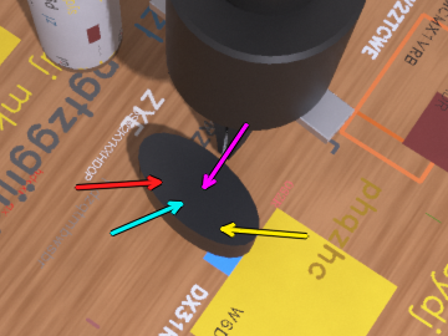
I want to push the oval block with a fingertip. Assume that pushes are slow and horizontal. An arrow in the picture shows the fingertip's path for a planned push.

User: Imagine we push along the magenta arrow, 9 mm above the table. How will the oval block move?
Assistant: It slides along with almost no turn.
